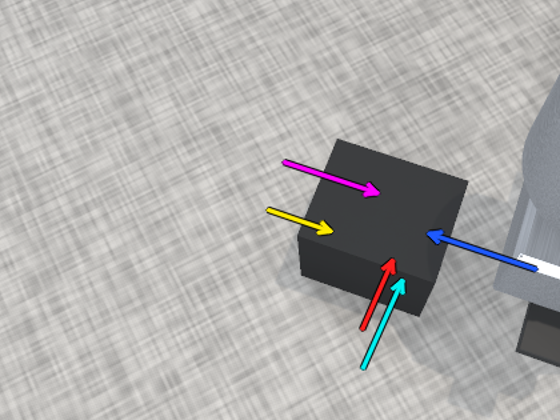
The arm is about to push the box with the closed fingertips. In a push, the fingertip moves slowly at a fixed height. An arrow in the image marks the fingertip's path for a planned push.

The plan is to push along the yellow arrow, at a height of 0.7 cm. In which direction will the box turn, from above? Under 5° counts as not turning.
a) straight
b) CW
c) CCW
a
